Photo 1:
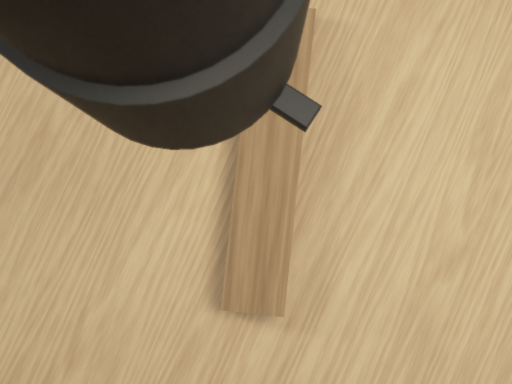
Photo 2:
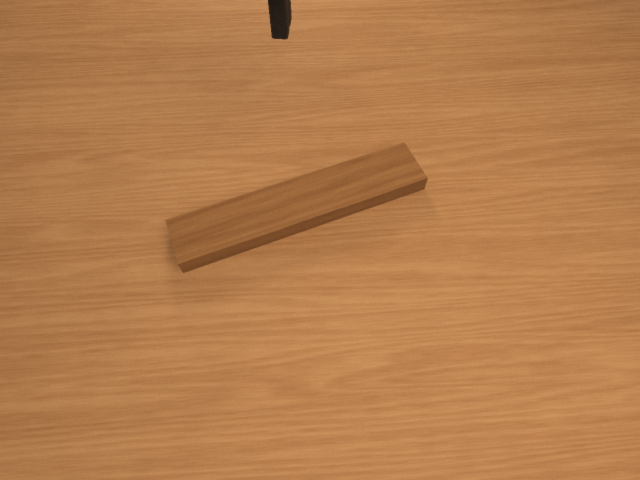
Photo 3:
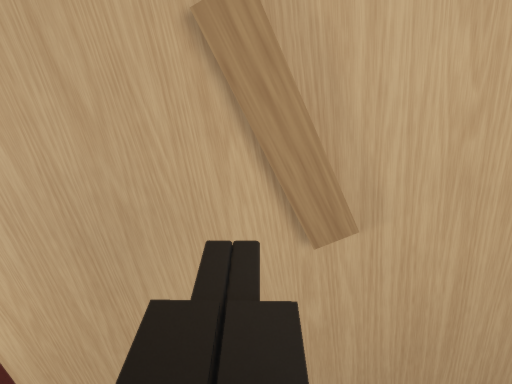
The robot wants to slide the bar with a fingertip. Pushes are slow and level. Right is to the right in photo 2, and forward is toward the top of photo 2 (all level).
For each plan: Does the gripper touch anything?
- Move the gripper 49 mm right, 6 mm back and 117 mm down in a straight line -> No.
